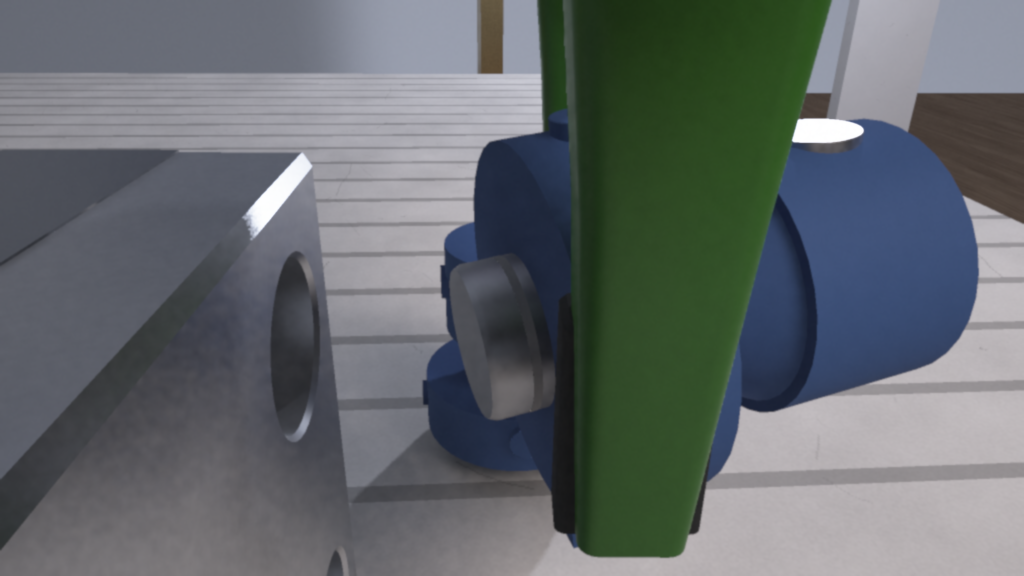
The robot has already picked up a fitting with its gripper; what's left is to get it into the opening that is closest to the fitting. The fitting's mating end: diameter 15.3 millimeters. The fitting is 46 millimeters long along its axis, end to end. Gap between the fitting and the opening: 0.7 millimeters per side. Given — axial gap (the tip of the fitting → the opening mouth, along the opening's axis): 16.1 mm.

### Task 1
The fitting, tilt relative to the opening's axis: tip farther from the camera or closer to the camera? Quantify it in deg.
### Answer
10° closer
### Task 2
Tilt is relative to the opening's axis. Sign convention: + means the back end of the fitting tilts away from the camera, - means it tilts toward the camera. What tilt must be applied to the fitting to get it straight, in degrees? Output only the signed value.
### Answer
-10
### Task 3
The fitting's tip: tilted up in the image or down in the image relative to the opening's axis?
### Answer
down
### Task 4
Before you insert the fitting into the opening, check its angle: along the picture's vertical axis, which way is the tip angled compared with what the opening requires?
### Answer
Down
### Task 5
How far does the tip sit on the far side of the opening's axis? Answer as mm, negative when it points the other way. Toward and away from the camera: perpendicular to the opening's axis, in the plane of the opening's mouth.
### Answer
0
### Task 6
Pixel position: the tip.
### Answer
x=469, y=344
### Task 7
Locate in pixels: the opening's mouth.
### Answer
x=298, y=345
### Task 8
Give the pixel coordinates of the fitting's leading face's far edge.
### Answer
x=459, y=346
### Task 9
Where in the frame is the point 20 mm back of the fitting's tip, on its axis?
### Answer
x=657, y=298
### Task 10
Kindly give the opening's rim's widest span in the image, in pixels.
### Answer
179
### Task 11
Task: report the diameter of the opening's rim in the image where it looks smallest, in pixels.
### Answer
46
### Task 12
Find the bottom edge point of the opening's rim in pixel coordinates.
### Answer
x=297, y=435
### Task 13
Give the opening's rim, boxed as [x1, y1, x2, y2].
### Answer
[272, 256, 318, 436]
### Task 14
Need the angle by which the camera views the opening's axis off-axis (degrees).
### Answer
76
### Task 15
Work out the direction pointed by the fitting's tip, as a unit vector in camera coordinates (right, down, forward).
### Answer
[-0.95, 0.22, -0.23]
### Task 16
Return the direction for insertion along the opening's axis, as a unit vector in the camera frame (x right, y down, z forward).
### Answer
[-1.00, 0.01, -0.04]
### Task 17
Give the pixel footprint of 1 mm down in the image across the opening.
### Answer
10.7
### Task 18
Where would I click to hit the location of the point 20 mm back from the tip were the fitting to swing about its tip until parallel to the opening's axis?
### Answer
x=676, y=342
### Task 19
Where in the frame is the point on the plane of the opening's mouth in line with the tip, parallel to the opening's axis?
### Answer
x=299, y=345
